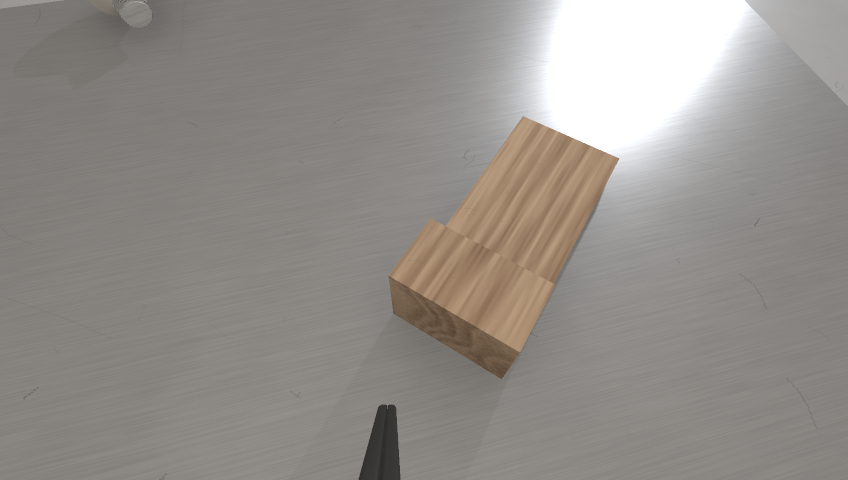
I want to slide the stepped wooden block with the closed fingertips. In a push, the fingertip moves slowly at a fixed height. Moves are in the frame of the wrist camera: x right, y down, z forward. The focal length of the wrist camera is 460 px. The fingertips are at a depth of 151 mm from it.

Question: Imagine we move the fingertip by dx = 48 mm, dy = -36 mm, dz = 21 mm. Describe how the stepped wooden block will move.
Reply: It slides, and turns counterclockwise by about 15° (seen from above).

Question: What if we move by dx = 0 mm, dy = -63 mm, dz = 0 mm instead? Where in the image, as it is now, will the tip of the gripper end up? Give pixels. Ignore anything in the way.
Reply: [387, 220]

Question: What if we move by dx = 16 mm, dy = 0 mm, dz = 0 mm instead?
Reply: [437, 412]

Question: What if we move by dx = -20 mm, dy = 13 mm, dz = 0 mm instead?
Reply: [327, 452]
